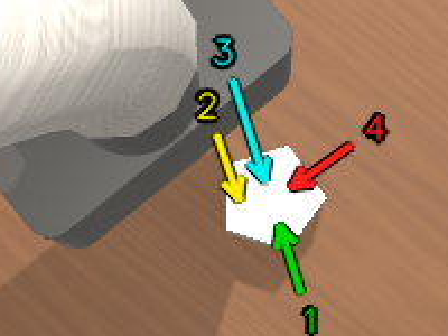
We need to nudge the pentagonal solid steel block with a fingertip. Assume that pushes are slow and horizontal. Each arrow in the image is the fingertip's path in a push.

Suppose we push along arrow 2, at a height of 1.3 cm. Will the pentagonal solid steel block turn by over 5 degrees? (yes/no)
yes

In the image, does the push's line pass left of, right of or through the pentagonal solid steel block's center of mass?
Left of it

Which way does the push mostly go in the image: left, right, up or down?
down

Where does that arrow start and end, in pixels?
From (217, 136) to (238, 198)
